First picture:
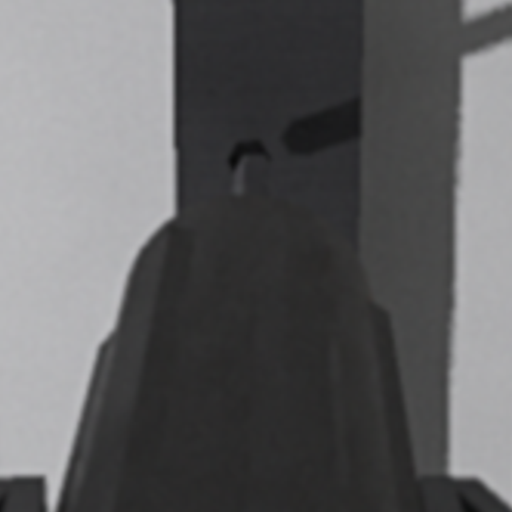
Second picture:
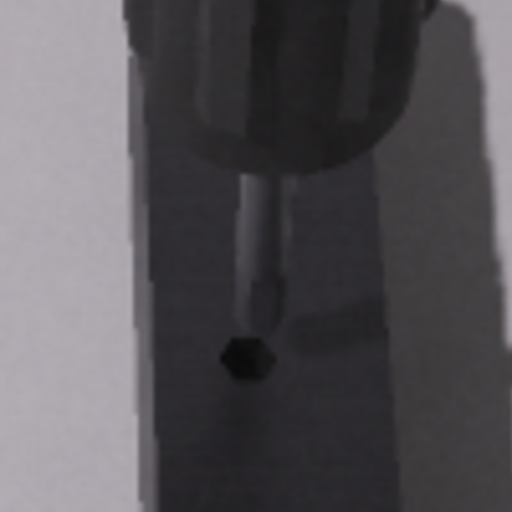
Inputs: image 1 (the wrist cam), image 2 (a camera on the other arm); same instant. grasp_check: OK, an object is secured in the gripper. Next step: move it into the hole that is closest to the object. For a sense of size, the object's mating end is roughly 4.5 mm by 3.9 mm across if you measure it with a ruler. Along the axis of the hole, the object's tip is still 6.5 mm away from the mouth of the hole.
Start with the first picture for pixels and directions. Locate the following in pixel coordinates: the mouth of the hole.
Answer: [249, 160]
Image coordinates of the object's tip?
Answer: [255, 171]
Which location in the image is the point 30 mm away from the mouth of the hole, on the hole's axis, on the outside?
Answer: [264, 239]
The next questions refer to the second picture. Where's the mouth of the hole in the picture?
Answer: [247, 359]
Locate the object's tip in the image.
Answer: [258, 317]
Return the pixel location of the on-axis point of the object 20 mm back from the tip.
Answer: [266, 199]
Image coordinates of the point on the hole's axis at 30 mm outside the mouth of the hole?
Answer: [283, 171]
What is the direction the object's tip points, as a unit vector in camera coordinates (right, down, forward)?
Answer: [0.09, 0.51, 0.85]
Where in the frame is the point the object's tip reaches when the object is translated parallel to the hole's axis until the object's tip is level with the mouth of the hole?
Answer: [251, 355]
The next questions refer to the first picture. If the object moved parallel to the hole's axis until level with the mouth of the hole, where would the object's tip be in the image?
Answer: [252, 156]
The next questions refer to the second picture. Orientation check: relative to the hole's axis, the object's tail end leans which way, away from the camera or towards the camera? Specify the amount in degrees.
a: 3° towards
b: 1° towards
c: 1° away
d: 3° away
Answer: a
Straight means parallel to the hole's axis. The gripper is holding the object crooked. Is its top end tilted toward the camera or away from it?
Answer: toward
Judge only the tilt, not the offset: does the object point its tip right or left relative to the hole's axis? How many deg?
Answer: 3° right
